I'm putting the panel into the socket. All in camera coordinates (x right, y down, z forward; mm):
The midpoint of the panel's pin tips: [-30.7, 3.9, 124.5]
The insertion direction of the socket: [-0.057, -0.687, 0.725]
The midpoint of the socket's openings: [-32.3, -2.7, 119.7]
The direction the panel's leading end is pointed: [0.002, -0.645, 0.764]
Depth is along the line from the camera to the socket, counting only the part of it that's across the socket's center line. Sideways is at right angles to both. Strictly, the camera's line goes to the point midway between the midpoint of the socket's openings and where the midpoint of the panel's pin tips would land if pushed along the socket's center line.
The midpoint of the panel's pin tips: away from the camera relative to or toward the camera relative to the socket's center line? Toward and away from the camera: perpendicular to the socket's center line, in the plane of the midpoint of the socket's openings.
away
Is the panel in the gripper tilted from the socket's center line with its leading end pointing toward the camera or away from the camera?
away
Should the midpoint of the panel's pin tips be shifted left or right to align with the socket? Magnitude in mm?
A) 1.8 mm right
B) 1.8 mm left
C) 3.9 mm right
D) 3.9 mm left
D
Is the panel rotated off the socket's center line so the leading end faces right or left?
right
